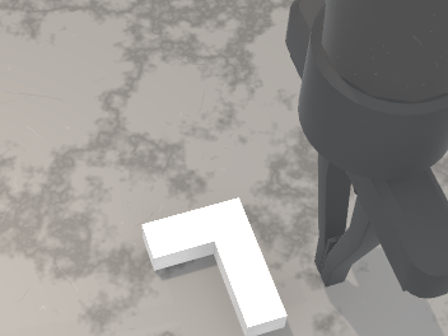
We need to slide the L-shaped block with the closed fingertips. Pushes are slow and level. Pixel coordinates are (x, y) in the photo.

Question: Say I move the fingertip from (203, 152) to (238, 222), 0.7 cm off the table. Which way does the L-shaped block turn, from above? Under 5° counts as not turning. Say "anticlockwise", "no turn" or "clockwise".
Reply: clockwise
